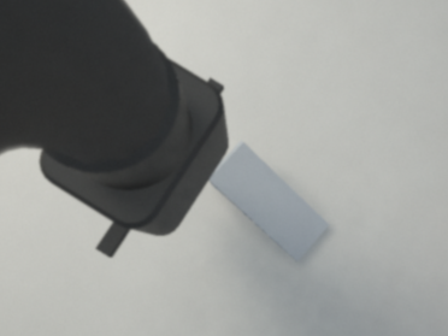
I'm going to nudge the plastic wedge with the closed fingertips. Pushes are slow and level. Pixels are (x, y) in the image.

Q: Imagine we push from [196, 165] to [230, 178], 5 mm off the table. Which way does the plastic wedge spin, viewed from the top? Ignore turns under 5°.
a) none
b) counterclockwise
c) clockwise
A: a
